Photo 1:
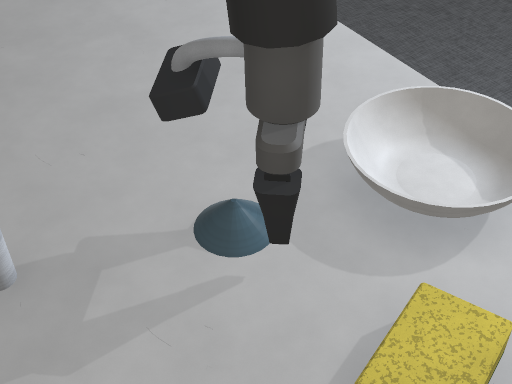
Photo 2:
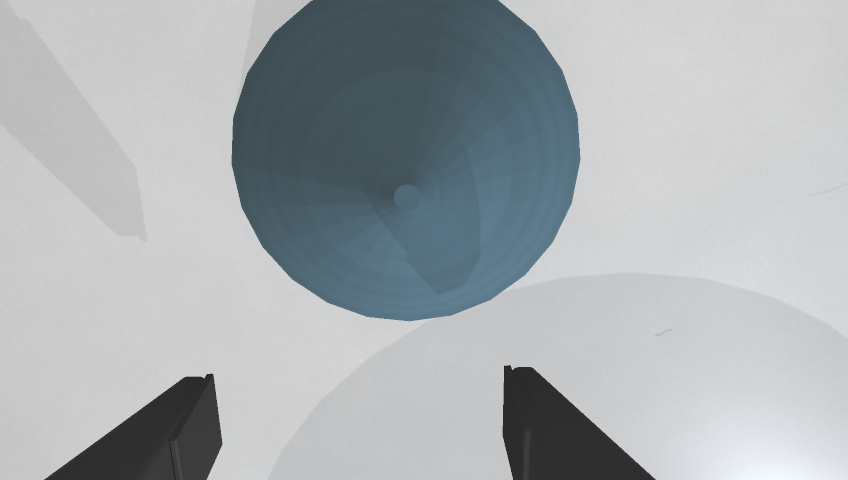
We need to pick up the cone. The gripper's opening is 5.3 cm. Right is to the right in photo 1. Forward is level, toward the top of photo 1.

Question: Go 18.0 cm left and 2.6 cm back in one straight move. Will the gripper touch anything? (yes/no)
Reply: yes
